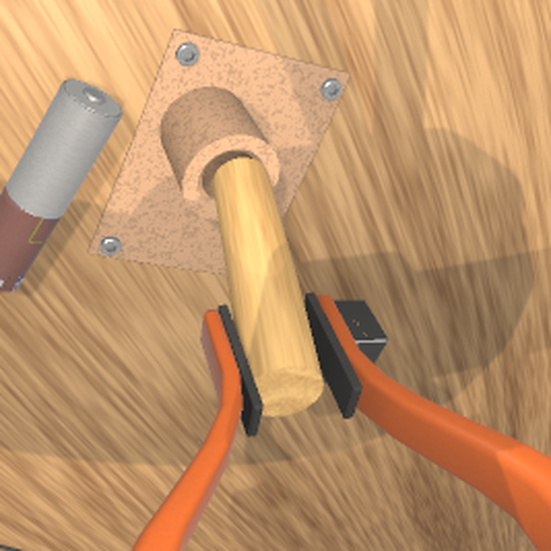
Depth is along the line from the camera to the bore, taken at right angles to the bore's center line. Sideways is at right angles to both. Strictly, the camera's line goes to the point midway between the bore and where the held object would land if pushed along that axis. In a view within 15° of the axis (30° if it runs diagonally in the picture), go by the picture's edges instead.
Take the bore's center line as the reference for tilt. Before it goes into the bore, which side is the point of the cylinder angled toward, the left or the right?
It's angled toward the right.
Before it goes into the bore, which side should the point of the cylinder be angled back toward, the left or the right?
It should be angled back toward the left.
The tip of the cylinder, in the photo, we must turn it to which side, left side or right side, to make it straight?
left
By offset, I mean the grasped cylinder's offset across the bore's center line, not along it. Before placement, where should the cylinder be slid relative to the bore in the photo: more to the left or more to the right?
It should be slid more to the left.
